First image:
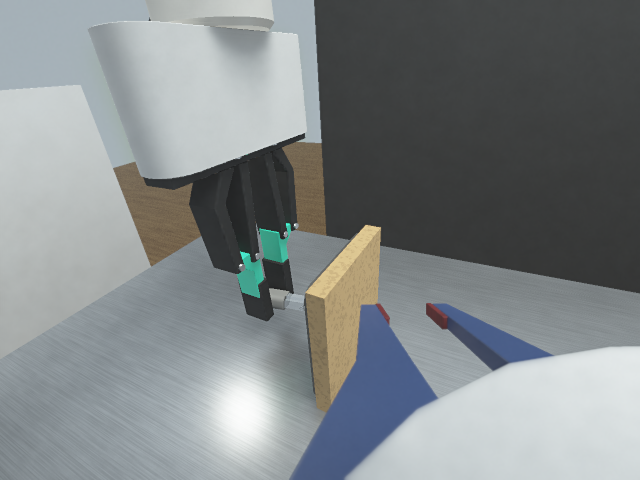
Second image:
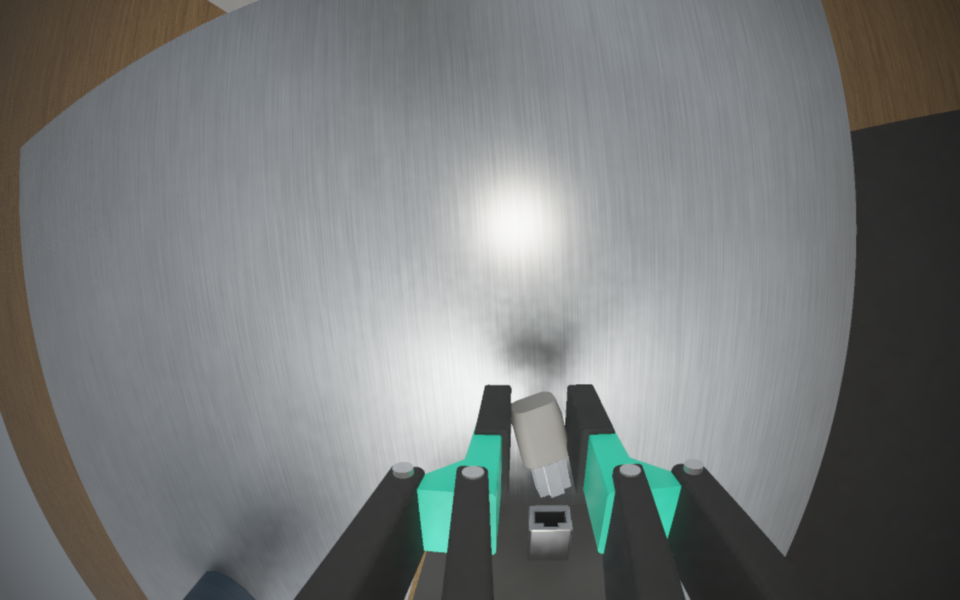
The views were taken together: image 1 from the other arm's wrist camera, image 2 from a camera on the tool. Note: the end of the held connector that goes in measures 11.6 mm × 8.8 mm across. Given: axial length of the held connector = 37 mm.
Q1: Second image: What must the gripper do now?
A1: Swing the held connector's back end 13.5° right and 4.1° farther from the camera, pivoting on its tip. Turn it 15.0° clockwise, as seen from its back end. Shift the held connector 1.9 mm farther from the camera. Then push it straight in.

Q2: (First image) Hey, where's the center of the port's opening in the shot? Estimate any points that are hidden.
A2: [323, 311]

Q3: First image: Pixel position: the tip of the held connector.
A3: [305, 303]

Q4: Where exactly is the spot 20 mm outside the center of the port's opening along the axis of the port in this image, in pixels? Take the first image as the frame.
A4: [301, 304]

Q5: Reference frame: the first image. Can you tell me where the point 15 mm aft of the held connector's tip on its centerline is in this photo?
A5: [287, 300]

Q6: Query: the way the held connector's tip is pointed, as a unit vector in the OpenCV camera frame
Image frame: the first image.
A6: [0.97, 0.12, -0.22]

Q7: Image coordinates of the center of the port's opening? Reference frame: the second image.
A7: [550, 517]

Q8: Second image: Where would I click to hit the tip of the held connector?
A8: [553, 487]

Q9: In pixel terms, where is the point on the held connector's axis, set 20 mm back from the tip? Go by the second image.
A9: [543, 444]

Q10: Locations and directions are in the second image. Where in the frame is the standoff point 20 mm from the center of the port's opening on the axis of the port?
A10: [553, 477]

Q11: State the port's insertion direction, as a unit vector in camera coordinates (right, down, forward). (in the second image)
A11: [0.02, 0.98, 0.18]

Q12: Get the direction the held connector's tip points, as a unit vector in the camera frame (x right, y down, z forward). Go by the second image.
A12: [0.26, 0.95, 0.20]

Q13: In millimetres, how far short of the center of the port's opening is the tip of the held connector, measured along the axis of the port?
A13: 16.6 mm

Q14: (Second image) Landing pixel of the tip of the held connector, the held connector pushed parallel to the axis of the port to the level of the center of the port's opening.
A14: [550, 520]

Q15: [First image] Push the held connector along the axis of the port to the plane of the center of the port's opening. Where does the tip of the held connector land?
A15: [323, 309]
